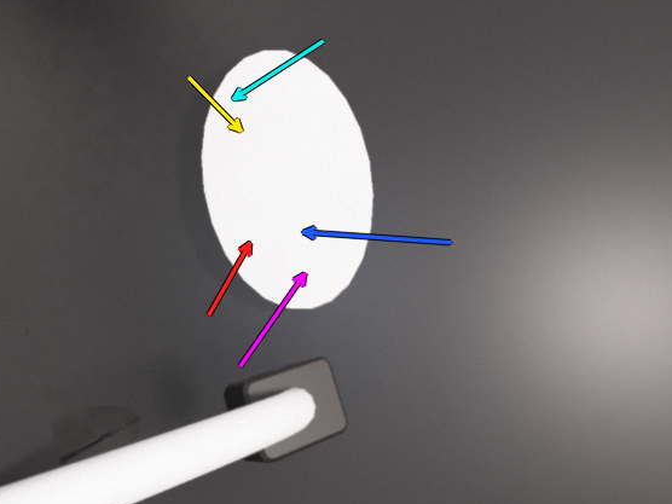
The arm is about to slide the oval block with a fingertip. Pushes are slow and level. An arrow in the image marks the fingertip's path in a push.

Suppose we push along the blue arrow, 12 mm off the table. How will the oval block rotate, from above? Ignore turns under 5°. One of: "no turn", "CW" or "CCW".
CW
